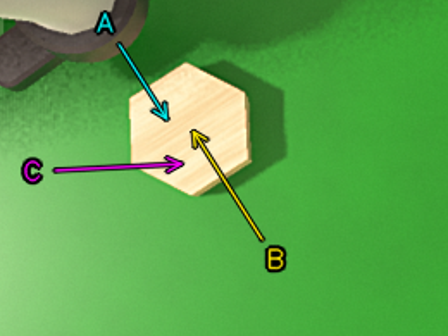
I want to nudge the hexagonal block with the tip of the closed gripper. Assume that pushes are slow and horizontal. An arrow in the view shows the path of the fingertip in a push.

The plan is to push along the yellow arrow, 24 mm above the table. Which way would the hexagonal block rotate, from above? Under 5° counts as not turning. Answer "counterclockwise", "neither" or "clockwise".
neither
